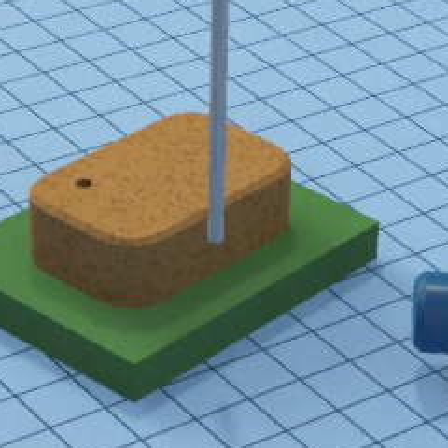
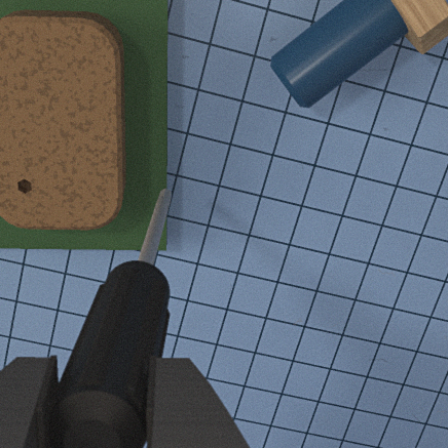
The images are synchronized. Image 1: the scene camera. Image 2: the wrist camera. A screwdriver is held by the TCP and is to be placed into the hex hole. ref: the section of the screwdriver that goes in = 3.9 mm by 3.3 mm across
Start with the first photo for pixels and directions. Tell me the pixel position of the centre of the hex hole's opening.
[84, 183]
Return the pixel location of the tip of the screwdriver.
[215, 240]
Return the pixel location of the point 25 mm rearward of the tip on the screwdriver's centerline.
[217, 141]
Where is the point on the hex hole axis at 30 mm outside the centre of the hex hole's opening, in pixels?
[82, 70]
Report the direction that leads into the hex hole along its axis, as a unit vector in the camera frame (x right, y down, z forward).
[-0.08, 0.78, 0.63]
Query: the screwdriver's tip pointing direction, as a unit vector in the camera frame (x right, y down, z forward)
[-0.07, 0.82, 0.56]
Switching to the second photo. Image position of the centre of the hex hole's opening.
[24, 186]
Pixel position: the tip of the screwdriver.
[166, 193]
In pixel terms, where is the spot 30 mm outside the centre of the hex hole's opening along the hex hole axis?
[6, 218]
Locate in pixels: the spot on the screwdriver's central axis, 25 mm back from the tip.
[159, 216]
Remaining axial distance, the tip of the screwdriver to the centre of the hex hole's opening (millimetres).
3.0 mm
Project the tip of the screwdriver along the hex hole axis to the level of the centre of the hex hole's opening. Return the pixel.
[166, 191]
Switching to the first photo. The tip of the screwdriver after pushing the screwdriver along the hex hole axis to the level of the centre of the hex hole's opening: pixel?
[215, 251]
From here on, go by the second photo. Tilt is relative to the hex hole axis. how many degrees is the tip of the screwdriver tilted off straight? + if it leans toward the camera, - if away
-2°
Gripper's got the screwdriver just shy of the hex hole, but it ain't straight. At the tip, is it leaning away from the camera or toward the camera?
Away
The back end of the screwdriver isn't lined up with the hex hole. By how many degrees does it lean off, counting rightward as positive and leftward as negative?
-4°
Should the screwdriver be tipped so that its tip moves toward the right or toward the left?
Its tip should move toward the left.
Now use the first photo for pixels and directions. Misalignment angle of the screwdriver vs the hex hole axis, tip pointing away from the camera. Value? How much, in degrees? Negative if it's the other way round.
-5
